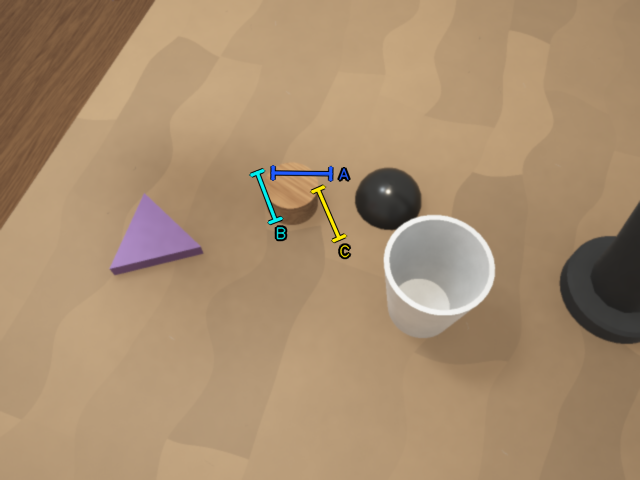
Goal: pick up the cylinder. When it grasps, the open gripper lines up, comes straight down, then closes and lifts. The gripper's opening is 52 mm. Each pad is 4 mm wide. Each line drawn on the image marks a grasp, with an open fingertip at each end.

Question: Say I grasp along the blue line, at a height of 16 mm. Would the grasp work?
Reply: No.
